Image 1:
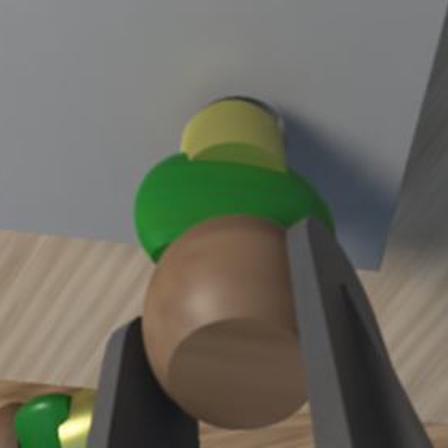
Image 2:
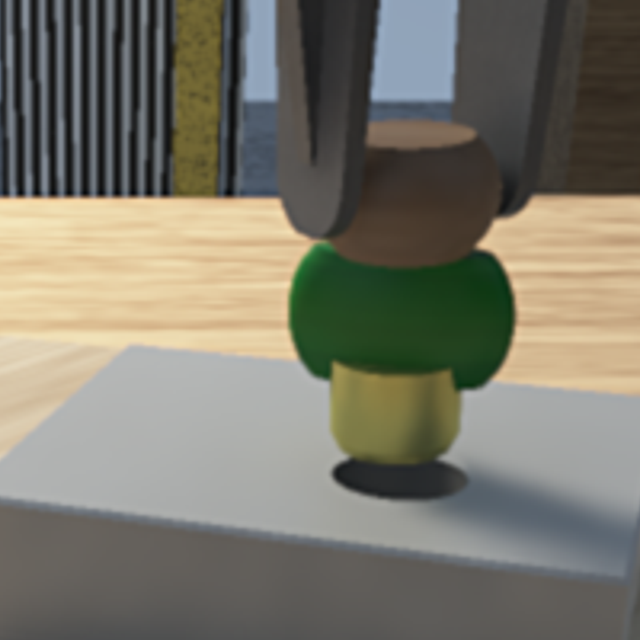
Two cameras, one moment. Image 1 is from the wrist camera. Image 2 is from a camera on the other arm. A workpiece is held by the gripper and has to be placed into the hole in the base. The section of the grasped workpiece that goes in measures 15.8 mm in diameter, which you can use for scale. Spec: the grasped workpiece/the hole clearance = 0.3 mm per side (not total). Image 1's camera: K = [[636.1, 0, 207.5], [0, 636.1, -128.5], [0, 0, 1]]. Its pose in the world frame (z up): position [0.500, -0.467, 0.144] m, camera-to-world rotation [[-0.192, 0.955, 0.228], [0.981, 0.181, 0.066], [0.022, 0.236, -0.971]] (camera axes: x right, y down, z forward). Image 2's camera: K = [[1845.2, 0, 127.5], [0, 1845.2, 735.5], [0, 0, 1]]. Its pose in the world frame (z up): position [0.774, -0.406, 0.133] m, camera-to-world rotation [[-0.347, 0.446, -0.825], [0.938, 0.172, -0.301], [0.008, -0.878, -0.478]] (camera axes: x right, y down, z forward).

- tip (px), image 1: (231,137)
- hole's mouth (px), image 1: (237,141)
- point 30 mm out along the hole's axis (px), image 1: (254,306)
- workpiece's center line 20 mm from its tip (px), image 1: (236,241)
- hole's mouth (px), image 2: (399,476)
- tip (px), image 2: (393,444)
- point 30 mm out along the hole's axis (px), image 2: (420,225)
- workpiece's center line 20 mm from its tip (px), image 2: (401,281)
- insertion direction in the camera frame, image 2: [-0.01, 0.88, 0.48]
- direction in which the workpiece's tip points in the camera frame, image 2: [0.03, 0.87, 0.49]
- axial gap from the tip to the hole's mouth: 3.0 mm
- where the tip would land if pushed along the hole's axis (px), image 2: (391,467)
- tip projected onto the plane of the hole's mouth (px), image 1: (230,125)

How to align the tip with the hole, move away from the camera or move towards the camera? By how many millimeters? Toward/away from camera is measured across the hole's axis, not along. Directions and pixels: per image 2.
towards, 2.9 mm

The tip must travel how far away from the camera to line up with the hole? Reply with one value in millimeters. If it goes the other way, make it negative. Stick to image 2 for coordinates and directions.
-2.9

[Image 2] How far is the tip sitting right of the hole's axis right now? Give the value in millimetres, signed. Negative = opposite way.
-1.0

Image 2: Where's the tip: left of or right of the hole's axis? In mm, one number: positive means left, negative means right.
+1.0

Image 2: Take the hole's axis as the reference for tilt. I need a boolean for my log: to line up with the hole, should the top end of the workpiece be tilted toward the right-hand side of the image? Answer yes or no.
yes

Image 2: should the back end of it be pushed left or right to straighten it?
right

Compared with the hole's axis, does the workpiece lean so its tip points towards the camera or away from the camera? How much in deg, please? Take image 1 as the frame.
towards, 1°

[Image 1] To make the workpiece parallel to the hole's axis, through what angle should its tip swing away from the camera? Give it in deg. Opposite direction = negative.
+1
